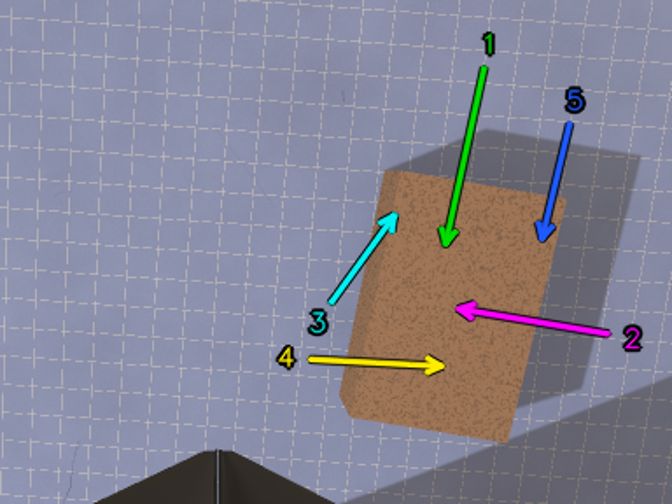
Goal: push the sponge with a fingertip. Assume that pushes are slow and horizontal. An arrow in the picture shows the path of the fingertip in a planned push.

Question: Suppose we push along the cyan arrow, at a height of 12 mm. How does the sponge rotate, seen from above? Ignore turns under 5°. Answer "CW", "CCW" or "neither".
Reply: CW
